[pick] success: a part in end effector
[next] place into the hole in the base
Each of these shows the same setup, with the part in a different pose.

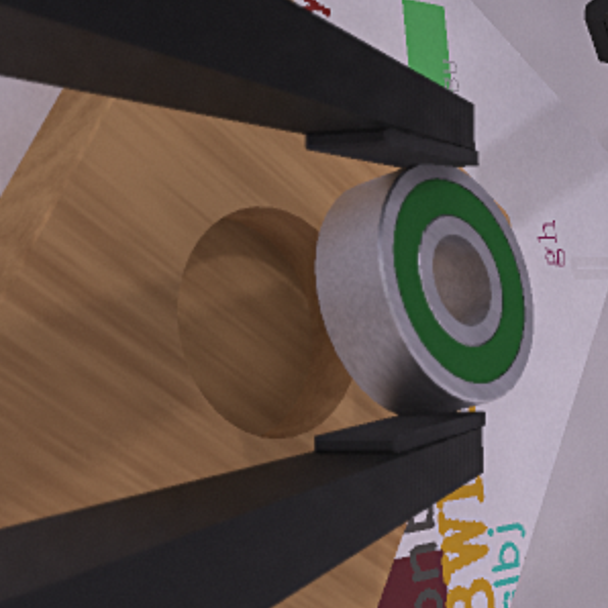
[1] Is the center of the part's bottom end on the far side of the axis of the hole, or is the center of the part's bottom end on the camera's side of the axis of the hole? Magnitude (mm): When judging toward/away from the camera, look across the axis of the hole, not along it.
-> 2.1 mm to the far side

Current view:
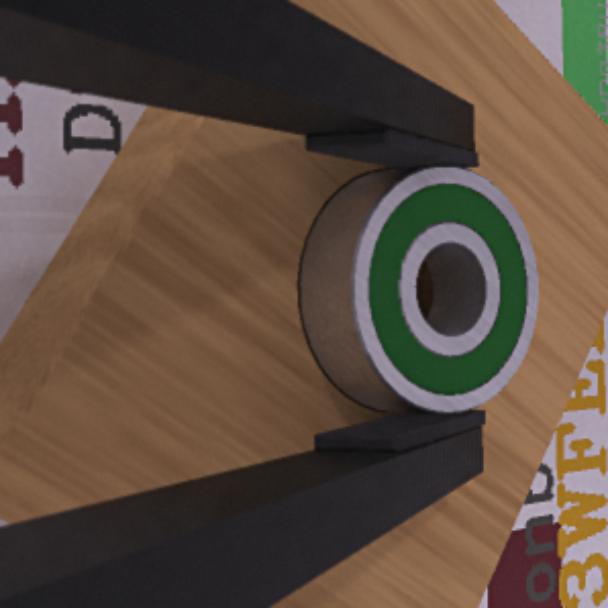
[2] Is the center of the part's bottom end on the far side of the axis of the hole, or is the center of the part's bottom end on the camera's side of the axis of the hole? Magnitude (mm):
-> 0.0 mm

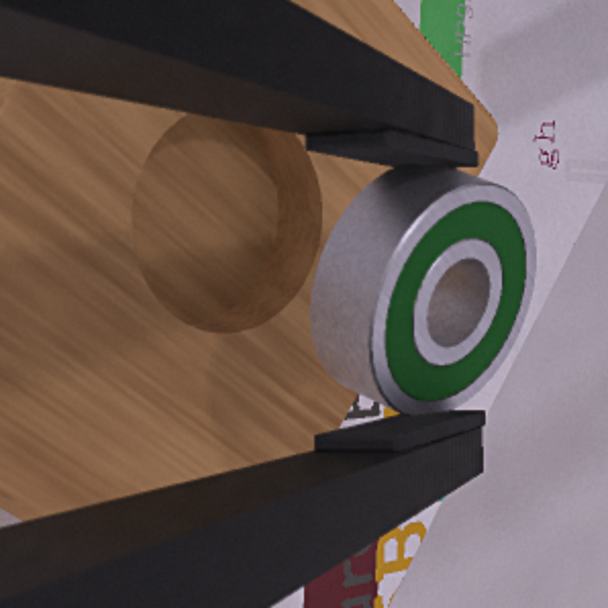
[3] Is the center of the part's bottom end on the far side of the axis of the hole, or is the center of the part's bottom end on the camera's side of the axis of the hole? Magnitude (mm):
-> 5.4 mm to the far side

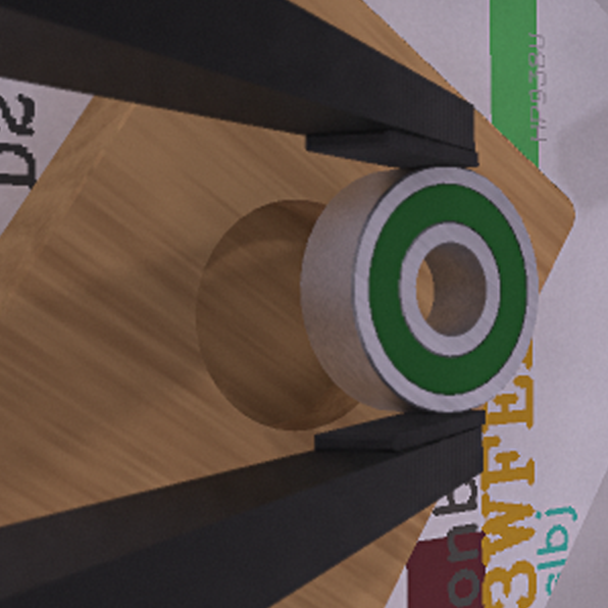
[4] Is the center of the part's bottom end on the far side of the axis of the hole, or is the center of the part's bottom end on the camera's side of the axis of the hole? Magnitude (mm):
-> 2.5 mm to the far side

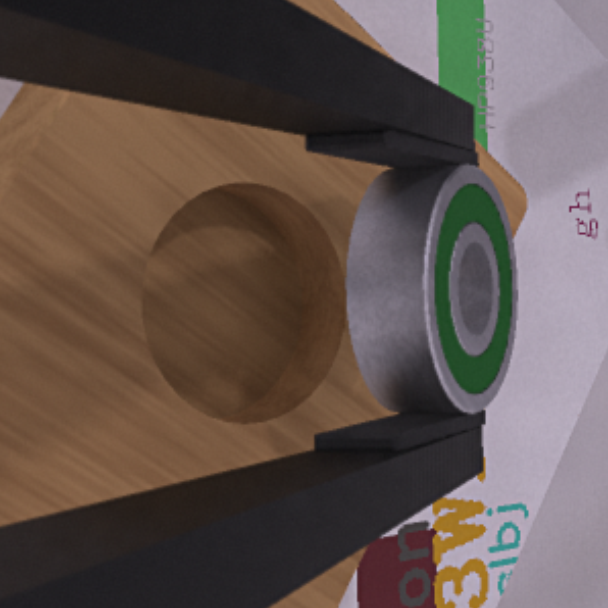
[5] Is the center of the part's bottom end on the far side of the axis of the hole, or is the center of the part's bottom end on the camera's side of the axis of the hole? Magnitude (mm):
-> 8.7 mm to the far side

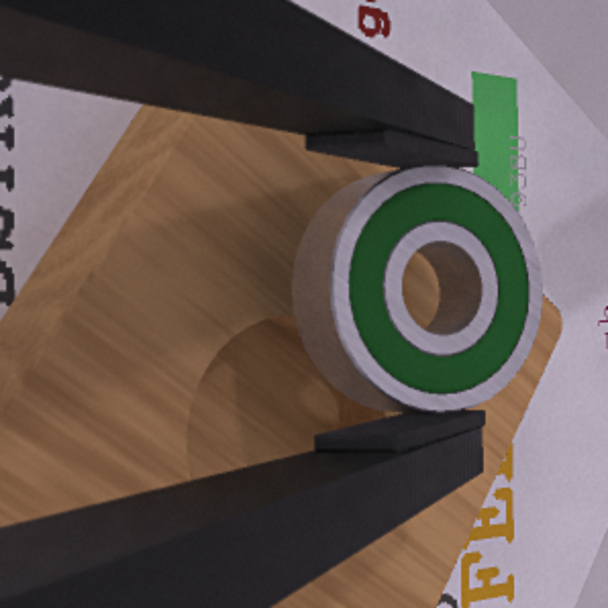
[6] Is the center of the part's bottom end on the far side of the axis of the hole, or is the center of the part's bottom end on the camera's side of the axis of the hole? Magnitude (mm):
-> 7.7 mm to the far side

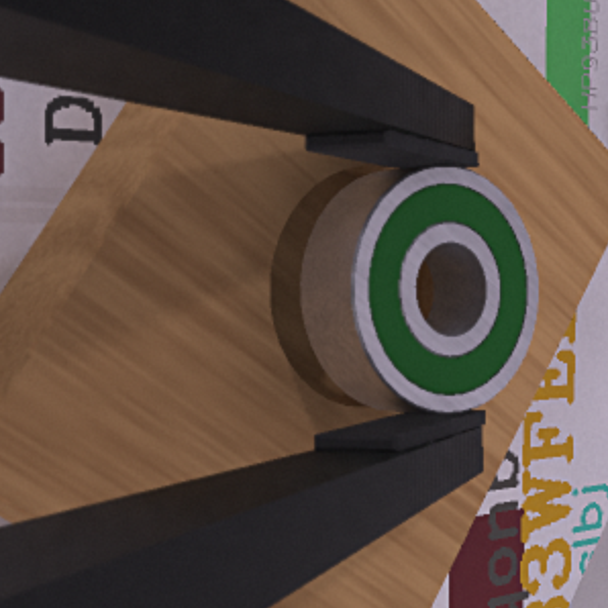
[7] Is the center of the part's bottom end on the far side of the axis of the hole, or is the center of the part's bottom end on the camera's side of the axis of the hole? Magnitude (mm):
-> 0.0 mm

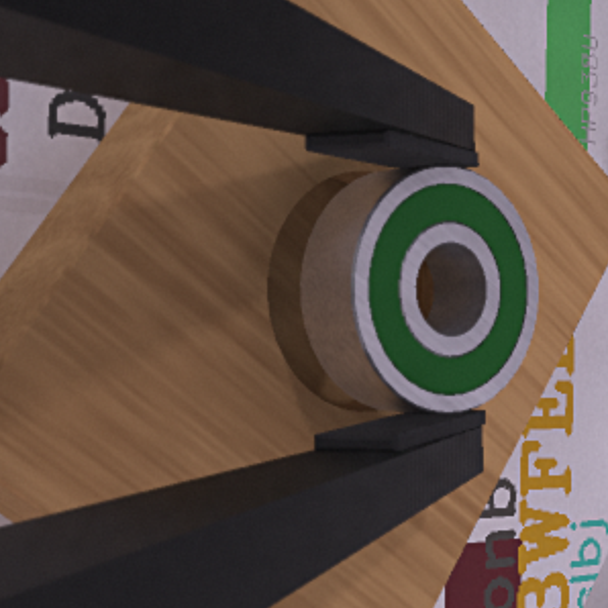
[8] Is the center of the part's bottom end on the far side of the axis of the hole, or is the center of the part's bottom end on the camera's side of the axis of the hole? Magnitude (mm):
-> 0.0 mm
